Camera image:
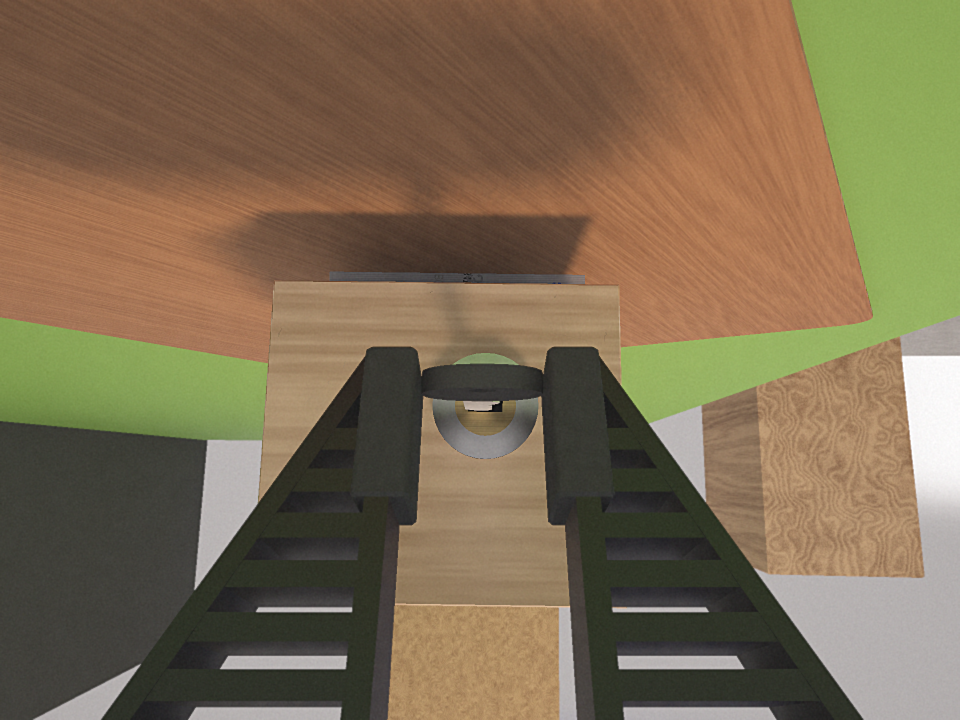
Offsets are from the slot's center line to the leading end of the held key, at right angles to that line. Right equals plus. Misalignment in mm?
-0.7 mm
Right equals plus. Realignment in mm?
0.7 mm
